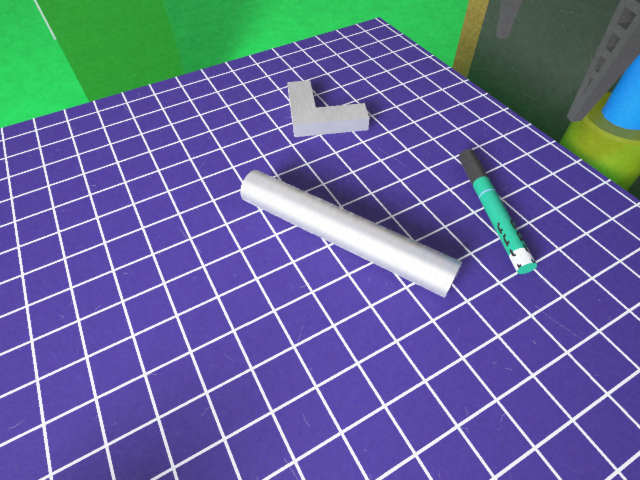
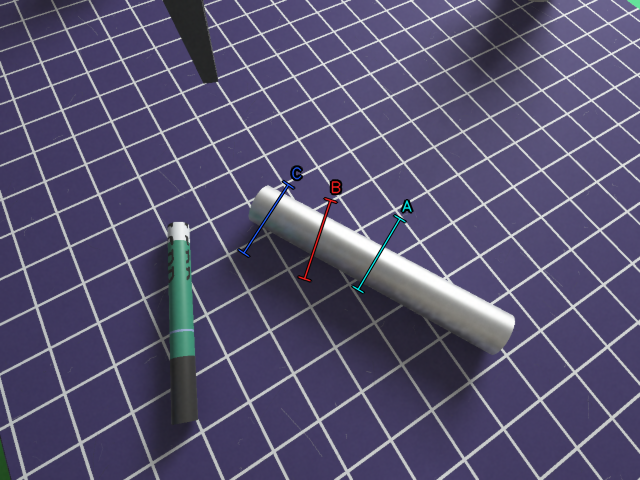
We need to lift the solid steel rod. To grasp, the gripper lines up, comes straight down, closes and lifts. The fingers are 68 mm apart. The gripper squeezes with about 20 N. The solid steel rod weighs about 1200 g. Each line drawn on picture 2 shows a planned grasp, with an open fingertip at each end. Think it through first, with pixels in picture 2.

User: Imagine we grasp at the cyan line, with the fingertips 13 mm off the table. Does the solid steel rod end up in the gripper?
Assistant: Open fingertips: (358, 289) and (399, 218)
Way in: clear.
The fingers overlap it by 18 mm from their tips.
Width at the pads: 30 mm
Once gripped, the pads press on it head-on.
Weight: about 1200 g
Center of mass: (373, 264), 1 mm horizontally from the middle of where it's gripped
The pads can hold that.
Answer: Yes.
